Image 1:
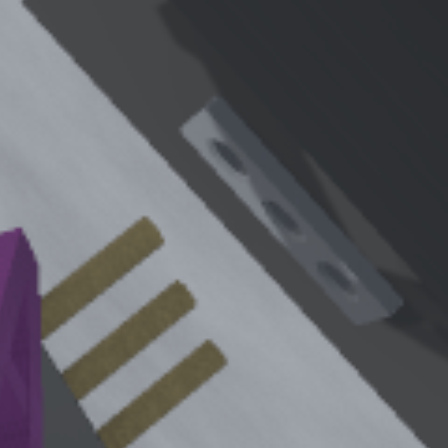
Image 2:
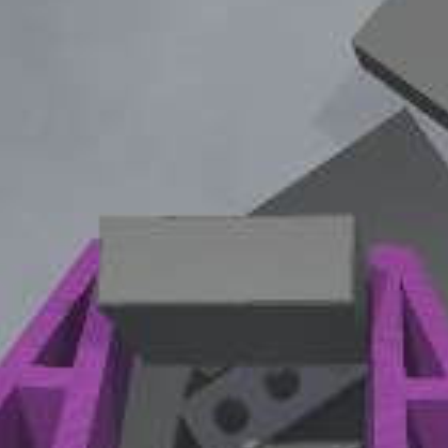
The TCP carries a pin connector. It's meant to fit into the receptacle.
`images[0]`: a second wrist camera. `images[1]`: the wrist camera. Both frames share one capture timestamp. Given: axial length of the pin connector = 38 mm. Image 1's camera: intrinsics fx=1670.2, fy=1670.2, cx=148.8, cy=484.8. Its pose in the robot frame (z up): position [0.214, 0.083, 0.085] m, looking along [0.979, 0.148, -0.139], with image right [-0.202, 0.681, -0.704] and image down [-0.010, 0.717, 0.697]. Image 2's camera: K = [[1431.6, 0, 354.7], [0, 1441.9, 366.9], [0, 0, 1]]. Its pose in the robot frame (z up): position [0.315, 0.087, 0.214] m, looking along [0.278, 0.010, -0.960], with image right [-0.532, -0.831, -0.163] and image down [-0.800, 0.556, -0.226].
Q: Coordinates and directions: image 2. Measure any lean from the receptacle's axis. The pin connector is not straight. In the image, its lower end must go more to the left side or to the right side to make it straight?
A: right
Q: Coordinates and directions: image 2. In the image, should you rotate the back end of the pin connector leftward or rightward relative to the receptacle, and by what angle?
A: Leftward, 5°
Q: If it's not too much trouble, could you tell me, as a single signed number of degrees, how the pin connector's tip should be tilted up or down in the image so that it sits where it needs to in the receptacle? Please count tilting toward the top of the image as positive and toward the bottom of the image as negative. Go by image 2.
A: +2°
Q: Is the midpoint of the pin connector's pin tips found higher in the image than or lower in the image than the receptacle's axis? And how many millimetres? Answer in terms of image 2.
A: 0.4 mm lower
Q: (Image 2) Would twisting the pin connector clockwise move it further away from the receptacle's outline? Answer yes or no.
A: Yes
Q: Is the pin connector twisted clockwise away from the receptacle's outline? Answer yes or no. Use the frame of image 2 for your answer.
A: Yes
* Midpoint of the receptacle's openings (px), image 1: [283, 221]
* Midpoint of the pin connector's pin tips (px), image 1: [186, 293]
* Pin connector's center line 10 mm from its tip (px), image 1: [106, 357]
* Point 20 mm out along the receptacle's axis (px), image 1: [138, 361]
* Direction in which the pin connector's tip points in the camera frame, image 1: [0.76, -0.63, 0.17]
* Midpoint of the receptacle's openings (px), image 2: [279, 382]
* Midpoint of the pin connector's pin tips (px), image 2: [276, 362]
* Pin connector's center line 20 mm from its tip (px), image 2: [252, 314]
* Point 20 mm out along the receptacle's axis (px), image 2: [243, 345]
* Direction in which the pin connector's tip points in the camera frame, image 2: [0.08, 0.26, 0.96]
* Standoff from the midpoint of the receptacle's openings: 12.4 mm
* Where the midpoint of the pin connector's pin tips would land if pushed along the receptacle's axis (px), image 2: [296, 384]
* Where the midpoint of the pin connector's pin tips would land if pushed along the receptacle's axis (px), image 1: [276, 206]
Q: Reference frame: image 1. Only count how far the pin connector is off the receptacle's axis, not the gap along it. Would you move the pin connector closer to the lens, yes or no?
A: No
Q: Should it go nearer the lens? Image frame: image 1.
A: No
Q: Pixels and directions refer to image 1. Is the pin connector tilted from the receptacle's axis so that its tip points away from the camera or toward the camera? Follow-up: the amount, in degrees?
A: 2 degrees away
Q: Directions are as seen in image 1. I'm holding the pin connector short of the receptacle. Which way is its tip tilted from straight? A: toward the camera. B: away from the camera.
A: B
